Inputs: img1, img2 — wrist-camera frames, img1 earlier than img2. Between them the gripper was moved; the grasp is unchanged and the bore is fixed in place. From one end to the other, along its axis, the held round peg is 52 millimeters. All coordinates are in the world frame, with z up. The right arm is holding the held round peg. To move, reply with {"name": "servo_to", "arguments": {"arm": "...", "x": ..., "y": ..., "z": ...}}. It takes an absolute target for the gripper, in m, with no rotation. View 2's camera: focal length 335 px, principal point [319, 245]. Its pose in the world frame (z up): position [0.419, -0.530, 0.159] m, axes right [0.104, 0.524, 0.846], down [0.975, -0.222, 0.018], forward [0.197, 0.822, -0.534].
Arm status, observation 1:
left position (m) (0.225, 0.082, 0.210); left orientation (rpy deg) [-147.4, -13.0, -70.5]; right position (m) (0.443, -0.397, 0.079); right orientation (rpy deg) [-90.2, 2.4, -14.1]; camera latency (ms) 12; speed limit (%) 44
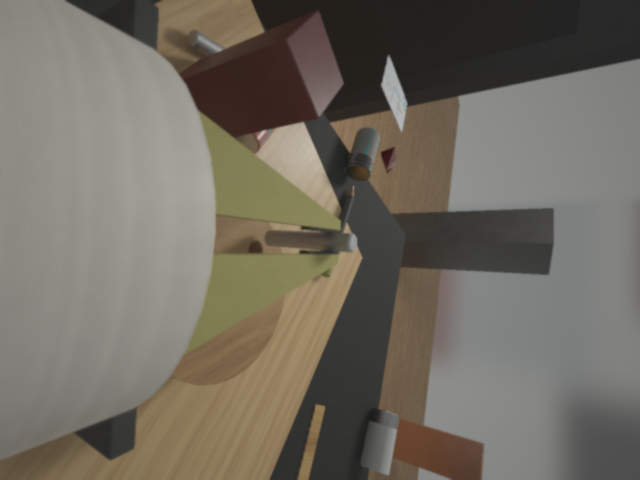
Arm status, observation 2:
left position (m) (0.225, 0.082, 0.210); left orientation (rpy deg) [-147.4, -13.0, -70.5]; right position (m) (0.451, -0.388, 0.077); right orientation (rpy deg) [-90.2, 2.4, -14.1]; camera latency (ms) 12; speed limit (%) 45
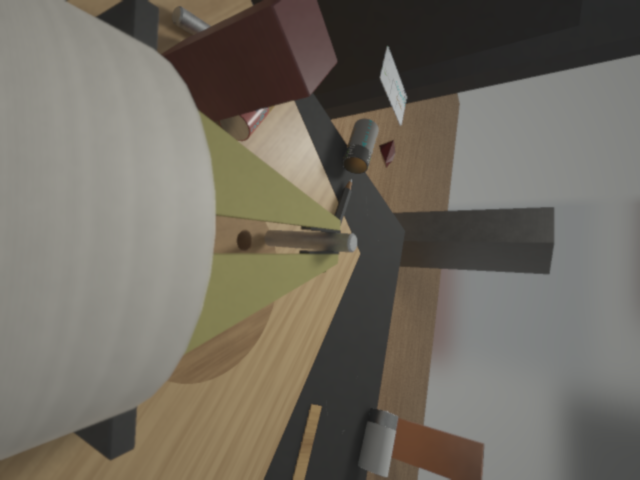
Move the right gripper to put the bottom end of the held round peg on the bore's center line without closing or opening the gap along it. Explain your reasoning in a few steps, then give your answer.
Now at (0.451, -0.388, 0.077)
Move by (-0.002, -0.016, 0.000)
x: 0.451 - 0.002 = 0.449
y: -0.388 - 0.016 = -0.404
z: 0.077 + 0.000 = 0.077
Answer: {"name": "servo_to", "arguments": {"arm": "right", "x": 0.449, "y": -0.404, "z": 0.077}}
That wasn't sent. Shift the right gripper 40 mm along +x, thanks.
{"name": "servo_to", "arguments": {"arm": "right", "x": 0.491, "y": -0.388, "z": 0.077}}
